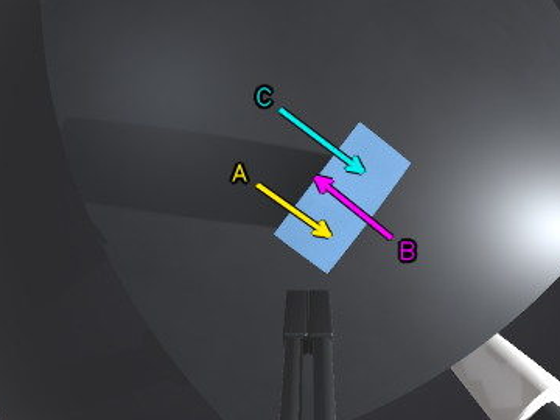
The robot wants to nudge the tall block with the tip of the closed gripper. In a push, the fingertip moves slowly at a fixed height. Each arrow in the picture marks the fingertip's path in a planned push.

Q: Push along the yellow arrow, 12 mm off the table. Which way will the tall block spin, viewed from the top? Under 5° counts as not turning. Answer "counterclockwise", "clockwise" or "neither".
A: counterclockwise
